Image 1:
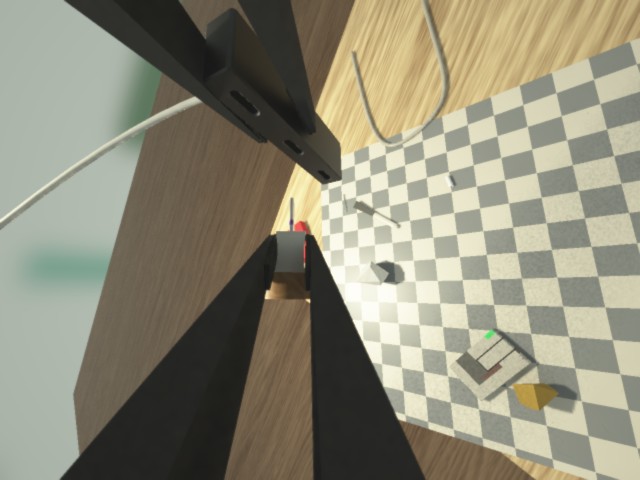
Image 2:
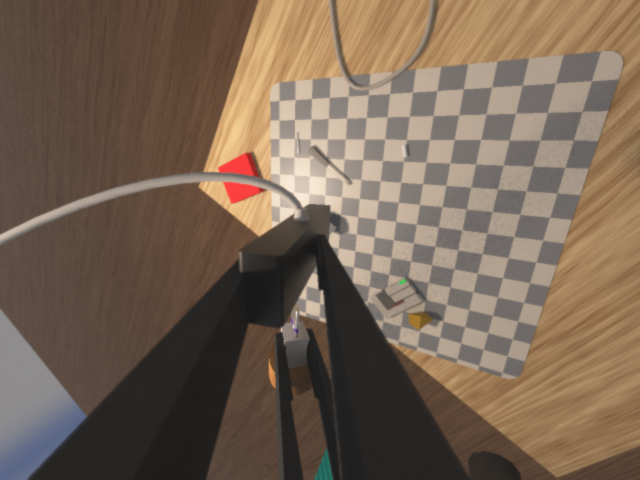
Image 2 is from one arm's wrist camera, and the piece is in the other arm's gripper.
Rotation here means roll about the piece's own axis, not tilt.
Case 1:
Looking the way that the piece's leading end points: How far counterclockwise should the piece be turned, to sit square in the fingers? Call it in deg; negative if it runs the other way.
-1
